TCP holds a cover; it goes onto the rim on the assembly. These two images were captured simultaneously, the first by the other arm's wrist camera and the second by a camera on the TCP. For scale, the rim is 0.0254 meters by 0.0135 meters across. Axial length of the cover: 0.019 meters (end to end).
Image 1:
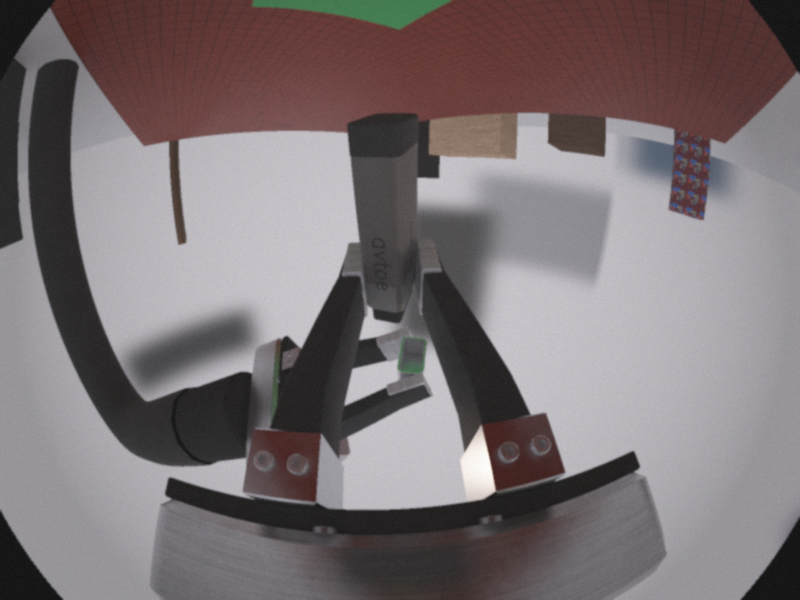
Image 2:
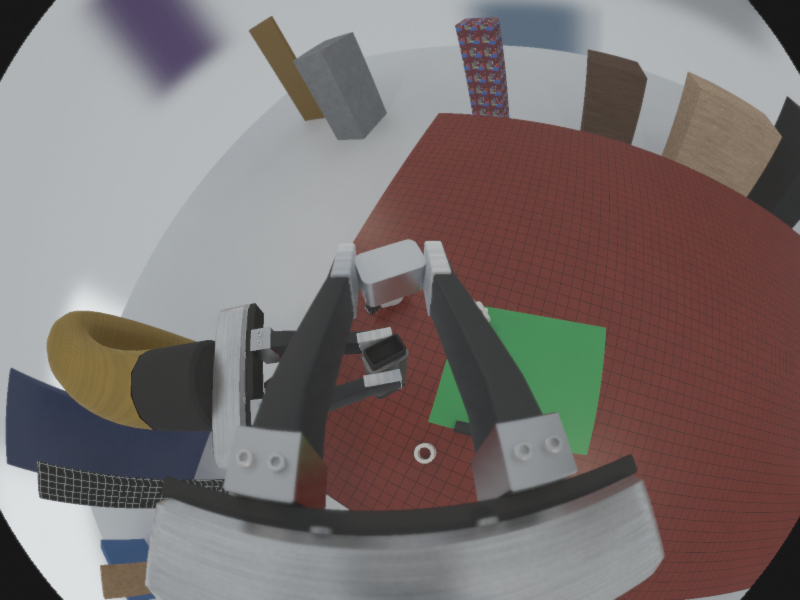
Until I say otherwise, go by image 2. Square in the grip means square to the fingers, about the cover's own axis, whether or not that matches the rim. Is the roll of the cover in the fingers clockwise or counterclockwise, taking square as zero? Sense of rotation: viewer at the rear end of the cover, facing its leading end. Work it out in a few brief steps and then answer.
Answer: Across its leading end, its midline runs from [362, 294] to [418, 275]
Square in the fingers, that would run from [360, 286] to [421, 284]
So it's rolled about 20° counterclockwise
So: counterclockwise

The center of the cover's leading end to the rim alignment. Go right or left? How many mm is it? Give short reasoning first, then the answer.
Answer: Leading end at [391, 285], rim at [384, 349]
Gap along the axis ≈ 53.7 mm
Pushed straight on, it lands at [392, 333]
Its miss has a component of 8.3 px right
Scale that way ≈ 1.57 px/mm
Offset = 8.3 / 1.57 = 5.3 mm
So: left, 5.3 mm

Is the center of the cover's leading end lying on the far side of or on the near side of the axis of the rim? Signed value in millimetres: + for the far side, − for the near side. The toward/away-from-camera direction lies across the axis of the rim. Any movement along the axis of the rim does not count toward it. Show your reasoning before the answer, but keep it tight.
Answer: Image 2: leading end at [391, 285], rim at [384, 349]
Image 1: leading end at [412, 354], rim at [393, 303]
Let g be the gap along the axis, d the offset away from image 2's camera, and s the offset to the right in image 2
s ≈ 5.3 mm
In image 2 it looks 30.6 mm out along the axis: 0.38 g + 0.92 d - 0.04 s = 30.6
In image 1 it looks 33.9 mm out along the axis: 0.72 g - 0.1 d - 0.69 s = 33.9
Solving: g = 53.7 mm, d = 11.3 mm
So: 11.3

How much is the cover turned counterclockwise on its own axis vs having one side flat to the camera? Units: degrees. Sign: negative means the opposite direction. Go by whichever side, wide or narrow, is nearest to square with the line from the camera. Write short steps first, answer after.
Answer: Across its leading end, its midline runs from [362, 294] to [418, 275]
Square to the camera, that would run from [360, 286] to [421, 284]
So it's rolled about 20° counterclockwise
So: 20

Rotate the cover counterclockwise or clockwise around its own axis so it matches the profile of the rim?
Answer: counterclockwise

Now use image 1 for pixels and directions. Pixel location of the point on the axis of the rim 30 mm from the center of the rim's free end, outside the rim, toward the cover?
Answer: [395, 340]

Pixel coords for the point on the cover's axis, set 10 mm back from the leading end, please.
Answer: [412, 362]

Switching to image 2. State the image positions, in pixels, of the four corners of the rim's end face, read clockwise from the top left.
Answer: [361, 350], [396, 332], [407, 349], [371, 367]

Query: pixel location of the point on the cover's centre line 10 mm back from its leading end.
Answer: [390, 272]

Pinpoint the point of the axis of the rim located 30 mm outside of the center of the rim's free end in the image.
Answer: [382, 328]

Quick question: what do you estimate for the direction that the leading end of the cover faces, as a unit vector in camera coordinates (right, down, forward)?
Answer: [-0.01, 0.54, 0.84]

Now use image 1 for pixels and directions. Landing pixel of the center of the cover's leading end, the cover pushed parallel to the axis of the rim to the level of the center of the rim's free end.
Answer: [413, 292]
